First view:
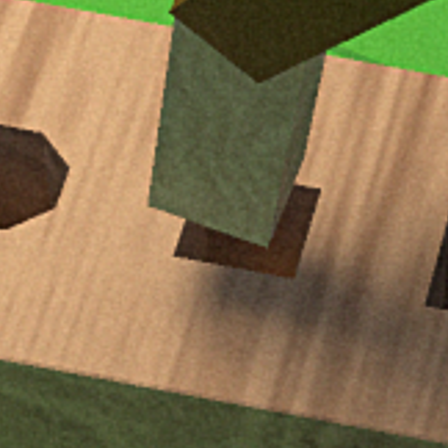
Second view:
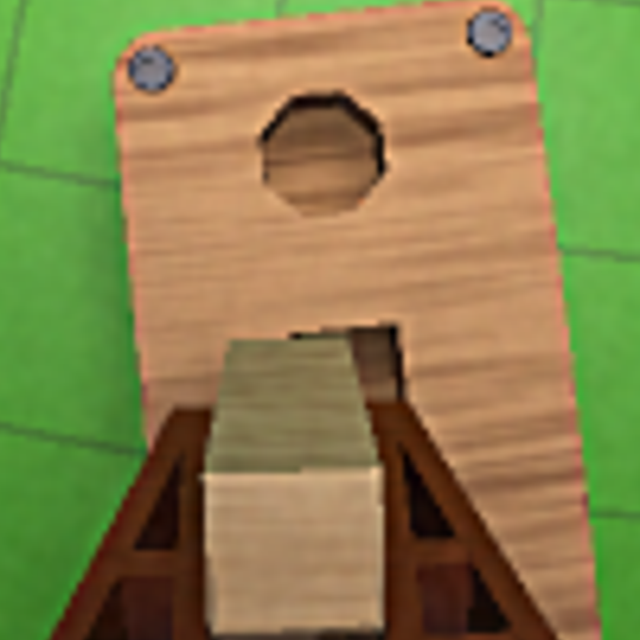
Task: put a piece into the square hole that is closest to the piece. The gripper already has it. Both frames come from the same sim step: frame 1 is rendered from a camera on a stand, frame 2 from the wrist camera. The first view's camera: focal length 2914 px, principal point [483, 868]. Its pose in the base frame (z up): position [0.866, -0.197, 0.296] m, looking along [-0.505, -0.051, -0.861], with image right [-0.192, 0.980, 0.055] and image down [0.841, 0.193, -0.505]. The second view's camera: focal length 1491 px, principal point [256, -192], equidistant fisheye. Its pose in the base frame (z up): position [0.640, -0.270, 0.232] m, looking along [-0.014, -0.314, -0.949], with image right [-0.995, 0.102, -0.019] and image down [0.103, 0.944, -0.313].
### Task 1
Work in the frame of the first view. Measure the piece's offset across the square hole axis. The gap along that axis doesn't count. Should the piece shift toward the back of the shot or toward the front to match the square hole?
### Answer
Toward the back
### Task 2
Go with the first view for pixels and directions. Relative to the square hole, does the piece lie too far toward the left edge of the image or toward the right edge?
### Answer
It lies too far toward the left edge.
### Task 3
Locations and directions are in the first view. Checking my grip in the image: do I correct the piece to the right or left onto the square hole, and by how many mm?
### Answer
Right, 2 mm
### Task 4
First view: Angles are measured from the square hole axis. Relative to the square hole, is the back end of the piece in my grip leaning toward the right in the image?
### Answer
Yes
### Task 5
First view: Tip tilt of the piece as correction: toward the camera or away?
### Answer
As correction, the tip should be tilted 3° toward the camera.
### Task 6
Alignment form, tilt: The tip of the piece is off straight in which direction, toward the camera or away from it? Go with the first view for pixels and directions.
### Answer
The tip is off straight by 3° away from the camera.
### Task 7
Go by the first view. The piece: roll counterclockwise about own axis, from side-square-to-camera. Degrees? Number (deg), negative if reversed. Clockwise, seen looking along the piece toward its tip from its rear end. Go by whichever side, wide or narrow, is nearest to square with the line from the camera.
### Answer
-10
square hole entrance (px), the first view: [247, 222]
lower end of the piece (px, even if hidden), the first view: [225, 186]
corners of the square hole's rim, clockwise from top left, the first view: [202, 166], [321, 188], [294, 279], [172, 256]
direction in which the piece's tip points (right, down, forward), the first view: [-0.20, 0.46, 0.86]
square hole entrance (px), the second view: [348, 383]
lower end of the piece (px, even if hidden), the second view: [289, 393]
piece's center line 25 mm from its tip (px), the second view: [291, 445]
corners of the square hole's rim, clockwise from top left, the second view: [286, 334], [398, 322], [410, 431], [297, 444]
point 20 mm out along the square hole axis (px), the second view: [355, 395]
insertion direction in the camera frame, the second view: [0.02, 0.31, 0.95]
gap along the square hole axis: 14 mm
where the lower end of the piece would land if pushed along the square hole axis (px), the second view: [289, 386]
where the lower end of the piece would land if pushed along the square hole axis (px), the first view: [228, 269]
